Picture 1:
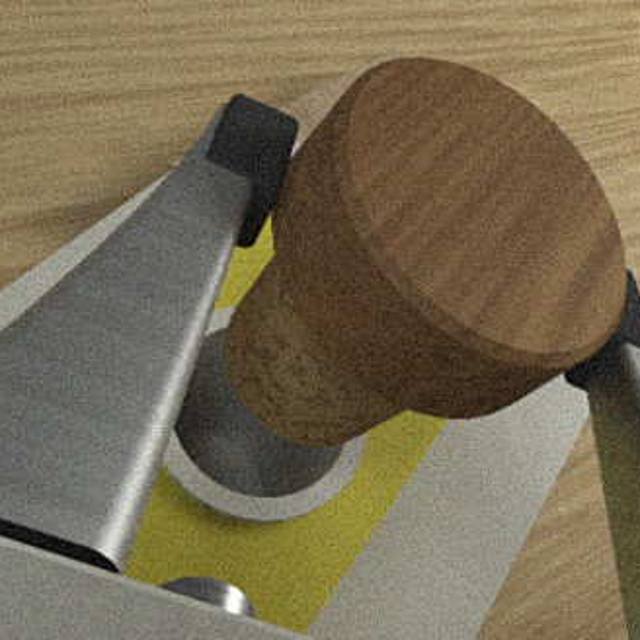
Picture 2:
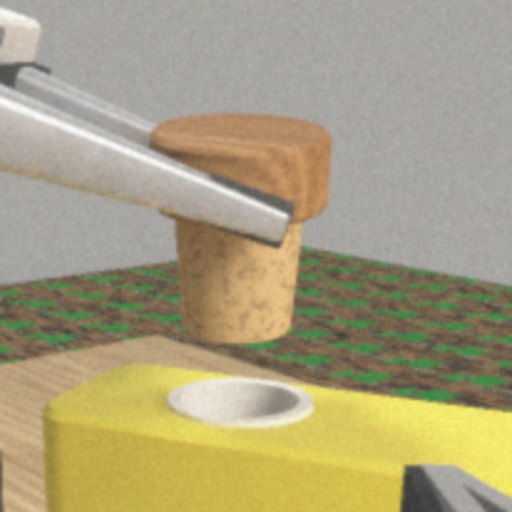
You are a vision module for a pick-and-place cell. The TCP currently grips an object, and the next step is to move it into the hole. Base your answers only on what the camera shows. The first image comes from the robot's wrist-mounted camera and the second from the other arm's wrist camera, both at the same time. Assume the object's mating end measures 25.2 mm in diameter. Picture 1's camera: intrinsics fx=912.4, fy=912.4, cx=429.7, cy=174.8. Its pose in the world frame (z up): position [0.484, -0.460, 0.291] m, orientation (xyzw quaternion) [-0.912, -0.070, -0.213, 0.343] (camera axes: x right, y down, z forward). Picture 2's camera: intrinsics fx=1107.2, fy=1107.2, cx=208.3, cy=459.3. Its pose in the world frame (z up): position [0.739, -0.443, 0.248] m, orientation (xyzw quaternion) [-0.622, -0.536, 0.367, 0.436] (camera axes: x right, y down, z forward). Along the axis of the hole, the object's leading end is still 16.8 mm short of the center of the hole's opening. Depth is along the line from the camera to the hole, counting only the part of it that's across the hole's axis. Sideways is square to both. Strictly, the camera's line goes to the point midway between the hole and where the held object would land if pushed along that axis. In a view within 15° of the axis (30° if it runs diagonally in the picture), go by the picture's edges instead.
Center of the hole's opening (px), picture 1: [263, 405]
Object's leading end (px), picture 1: [308, 359]
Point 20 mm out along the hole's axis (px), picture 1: [313, 336]
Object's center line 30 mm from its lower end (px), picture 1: [443, 241]
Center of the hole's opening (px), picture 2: [240, 398]
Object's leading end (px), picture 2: [236, 323]
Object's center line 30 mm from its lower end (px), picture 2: [239, 179]
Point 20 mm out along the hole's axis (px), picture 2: [242, 307]
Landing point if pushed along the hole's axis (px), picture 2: [234, 399]
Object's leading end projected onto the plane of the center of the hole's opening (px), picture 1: [266, 415]

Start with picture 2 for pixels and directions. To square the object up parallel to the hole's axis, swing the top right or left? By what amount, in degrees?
Left, 0.1°

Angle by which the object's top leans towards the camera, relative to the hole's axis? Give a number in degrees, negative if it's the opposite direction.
7.7

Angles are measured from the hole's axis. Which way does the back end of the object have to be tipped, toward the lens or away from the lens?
Away from the lens
